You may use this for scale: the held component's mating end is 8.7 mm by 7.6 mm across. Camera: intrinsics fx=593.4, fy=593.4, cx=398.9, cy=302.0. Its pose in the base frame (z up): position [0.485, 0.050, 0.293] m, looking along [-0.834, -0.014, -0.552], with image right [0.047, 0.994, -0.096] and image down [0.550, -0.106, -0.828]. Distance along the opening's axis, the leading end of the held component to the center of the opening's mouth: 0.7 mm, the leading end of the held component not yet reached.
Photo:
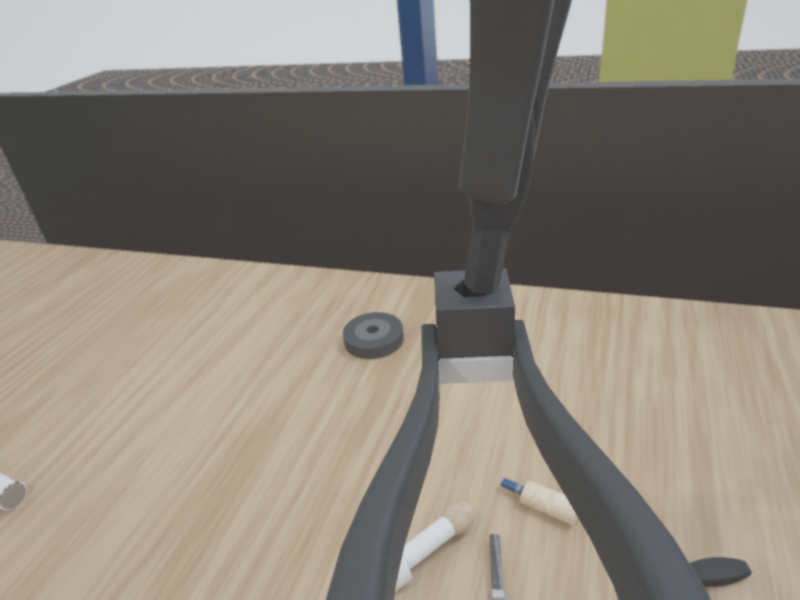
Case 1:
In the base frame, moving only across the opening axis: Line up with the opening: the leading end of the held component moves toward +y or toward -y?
-y

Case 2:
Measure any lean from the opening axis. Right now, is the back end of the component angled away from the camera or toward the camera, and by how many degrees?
Toward the camera, 2.3 degrees

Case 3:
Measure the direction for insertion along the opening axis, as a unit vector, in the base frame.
[0.00, -0.03, -1.00]

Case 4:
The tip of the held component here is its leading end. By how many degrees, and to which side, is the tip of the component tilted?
7.3° to the left

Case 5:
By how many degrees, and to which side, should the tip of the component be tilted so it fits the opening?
7.3° to the right

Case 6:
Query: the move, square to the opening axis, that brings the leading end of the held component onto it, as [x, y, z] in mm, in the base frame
[-0.2, -2.2, 0.1]

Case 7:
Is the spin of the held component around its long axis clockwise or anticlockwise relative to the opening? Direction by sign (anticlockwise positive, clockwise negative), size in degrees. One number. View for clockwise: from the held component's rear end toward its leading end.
-1.6
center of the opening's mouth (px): (472, 287)
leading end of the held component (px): (481, 284)
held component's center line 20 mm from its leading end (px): (493, 211)
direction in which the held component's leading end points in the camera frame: [-0.05, 0.80, 0.60]
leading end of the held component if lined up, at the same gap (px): (472, 285)
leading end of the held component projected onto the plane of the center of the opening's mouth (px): (481, 287)
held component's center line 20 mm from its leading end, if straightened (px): (482, 209)
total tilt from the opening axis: 7.6°
